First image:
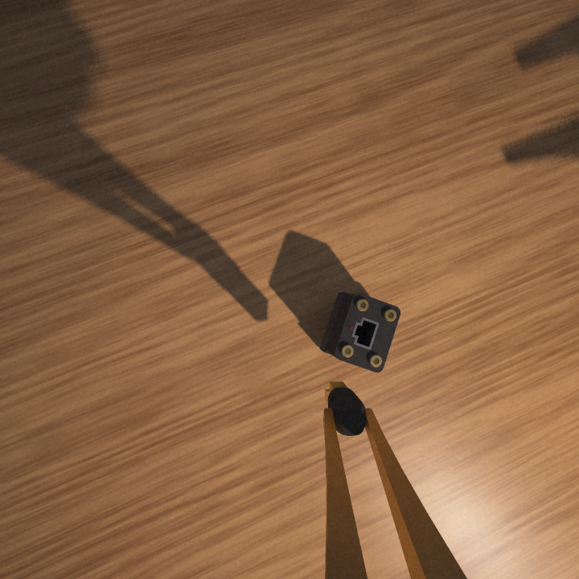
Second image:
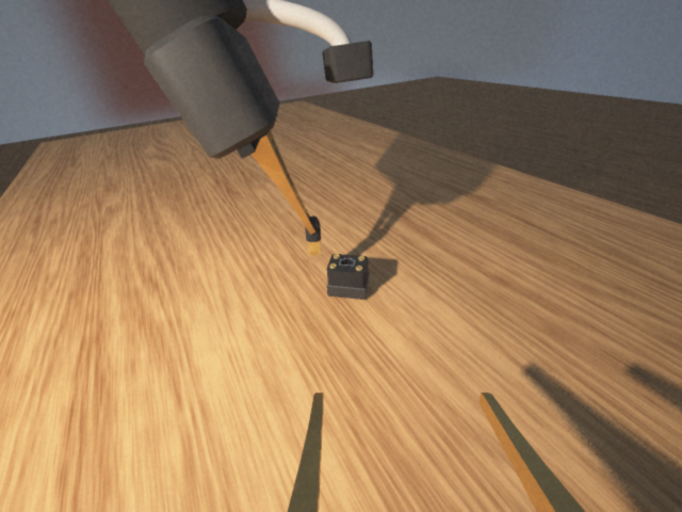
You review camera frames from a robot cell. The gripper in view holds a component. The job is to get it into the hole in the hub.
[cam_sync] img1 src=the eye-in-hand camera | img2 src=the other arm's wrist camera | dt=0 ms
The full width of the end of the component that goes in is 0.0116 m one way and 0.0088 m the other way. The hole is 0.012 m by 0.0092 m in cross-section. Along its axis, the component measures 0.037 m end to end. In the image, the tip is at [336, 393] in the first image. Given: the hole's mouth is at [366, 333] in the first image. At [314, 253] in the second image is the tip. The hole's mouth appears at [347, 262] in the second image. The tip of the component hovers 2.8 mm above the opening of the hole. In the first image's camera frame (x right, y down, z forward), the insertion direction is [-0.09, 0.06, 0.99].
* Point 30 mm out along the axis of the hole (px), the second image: [345, 234]
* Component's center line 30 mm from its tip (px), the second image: [312, 224]

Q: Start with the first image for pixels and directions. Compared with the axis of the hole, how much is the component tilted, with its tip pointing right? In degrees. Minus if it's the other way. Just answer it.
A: 5.3

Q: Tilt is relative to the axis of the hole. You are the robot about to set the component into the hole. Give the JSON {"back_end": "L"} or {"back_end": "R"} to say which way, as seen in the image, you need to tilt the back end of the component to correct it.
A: {"back_end": "R"}

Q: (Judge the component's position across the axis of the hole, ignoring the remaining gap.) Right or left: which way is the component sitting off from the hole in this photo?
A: left

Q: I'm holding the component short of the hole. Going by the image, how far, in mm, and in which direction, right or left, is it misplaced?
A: 17 mm, left

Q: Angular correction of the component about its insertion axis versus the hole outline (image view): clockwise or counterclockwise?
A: clockwise

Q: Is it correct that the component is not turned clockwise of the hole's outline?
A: Yes

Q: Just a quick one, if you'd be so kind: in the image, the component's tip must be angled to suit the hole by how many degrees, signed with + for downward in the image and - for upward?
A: -2.0°

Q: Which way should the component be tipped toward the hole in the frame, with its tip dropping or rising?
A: rising
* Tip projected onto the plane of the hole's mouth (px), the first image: [334, 392]
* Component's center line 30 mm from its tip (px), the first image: [349, 415]
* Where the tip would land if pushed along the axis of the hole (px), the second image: [314, 255]
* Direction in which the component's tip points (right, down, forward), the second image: [0.03, 0.87, 0.50]

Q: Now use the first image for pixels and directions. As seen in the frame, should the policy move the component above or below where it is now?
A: Above

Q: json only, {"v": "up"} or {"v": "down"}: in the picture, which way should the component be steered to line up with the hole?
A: {"v": "up"}
